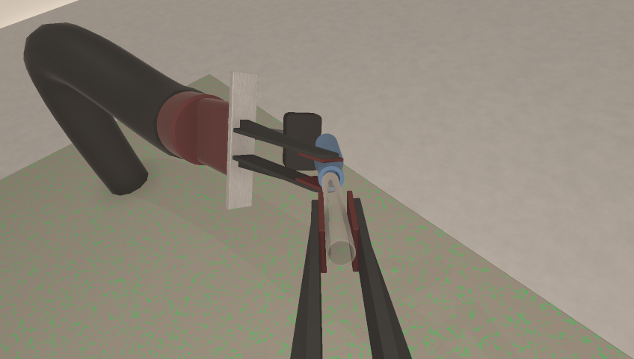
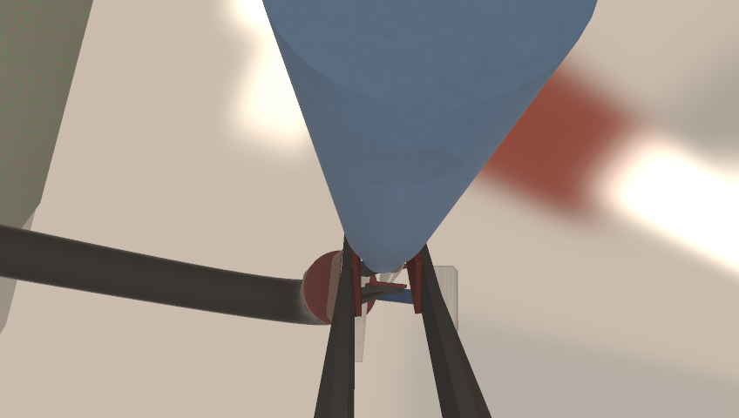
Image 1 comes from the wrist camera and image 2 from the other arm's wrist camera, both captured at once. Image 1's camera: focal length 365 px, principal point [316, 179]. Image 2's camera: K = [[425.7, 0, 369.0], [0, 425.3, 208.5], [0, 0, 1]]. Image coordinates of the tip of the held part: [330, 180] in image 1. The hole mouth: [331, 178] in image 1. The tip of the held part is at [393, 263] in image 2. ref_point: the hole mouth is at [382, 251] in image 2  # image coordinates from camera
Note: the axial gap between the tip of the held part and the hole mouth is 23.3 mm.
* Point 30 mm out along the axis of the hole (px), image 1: [333, 192]
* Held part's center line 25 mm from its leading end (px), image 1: [332, 193]
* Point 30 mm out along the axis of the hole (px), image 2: [380, 261]
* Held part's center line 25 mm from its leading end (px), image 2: [390, 269]
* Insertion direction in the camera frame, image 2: [-0.01, -0.24, -0.97]
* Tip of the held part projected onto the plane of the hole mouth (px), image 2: [396, 256]
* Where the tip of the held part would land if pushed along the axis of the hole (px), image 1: [328, 170]
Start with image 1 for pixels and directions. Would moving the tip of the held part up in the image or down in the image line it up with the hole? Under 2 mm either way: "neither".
Down
